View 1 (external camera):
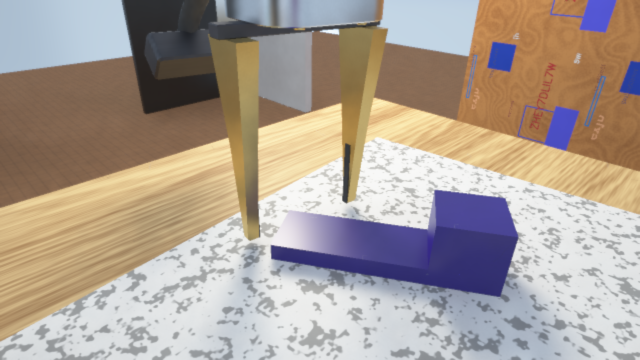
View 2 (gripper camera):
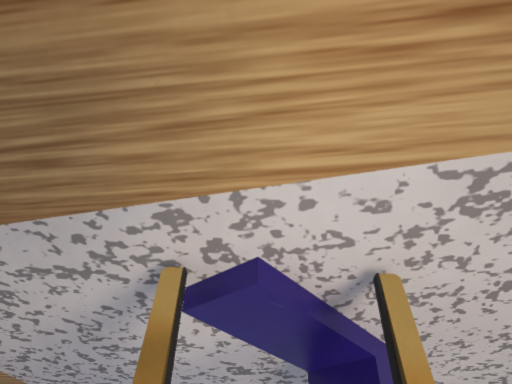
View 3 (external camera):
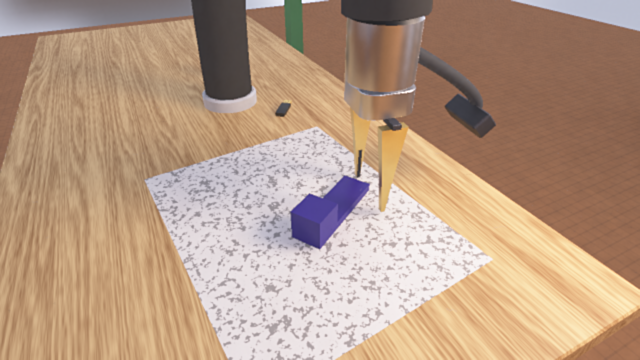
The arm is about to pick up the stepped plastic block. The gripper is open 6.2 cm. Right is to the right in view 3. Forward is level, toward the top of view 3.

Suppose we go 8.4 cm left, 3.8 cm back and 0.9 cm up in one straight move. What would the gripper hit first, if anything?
The stepped plastic block
